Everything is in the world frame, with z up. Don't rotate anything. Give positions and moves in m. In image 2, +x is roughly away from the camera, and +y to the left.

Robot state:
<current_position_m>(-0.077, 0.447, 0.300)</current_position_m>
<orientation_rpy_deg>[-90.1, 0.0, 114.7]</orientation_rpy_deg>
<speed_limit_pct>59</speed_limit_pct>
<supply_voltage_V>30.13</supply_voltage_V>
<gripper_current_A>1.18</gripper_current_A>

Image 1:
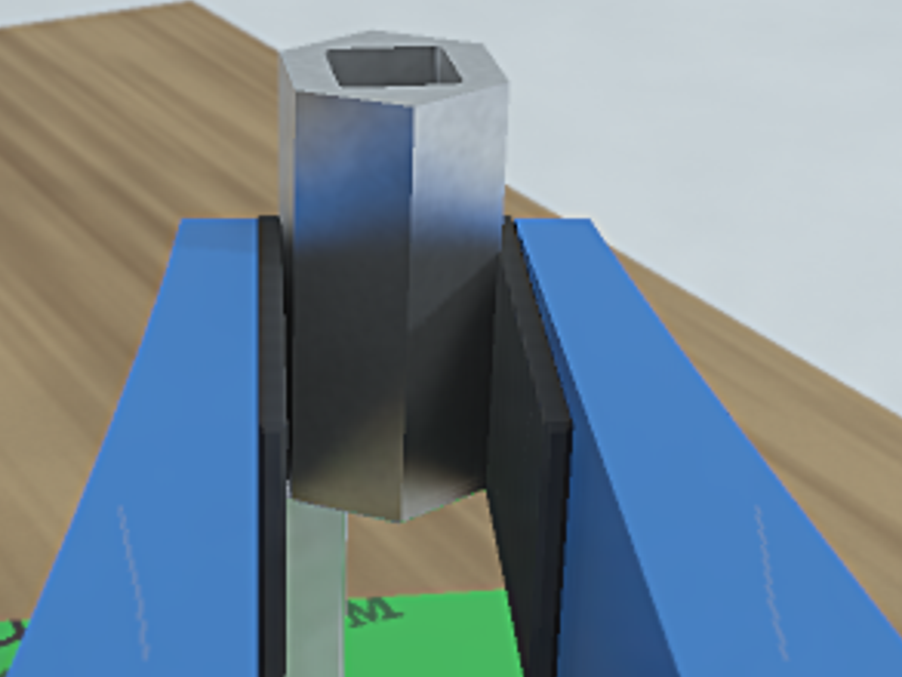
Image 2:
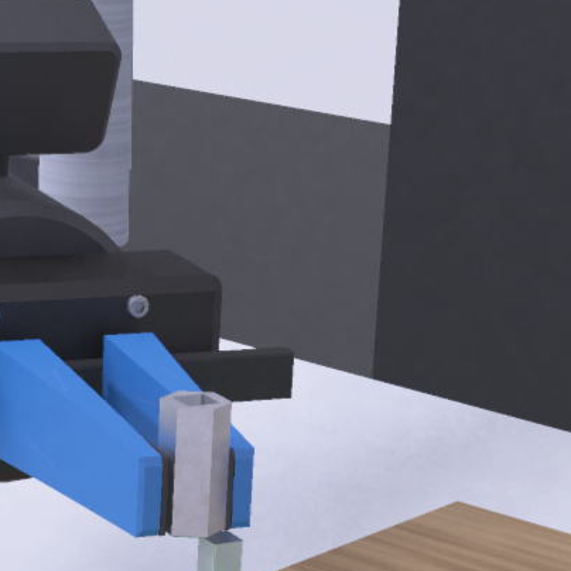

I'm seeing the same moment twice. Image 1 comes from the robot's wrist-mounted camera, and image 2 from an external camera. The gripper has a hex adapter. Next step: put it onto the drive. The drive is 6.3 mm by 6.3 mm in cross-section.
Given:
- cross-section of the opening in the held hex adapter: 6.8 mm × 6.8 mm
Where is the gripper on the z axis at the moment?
0.300
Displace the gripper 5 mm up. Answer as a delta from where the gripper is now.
(0.000, 0.000, 0.005)
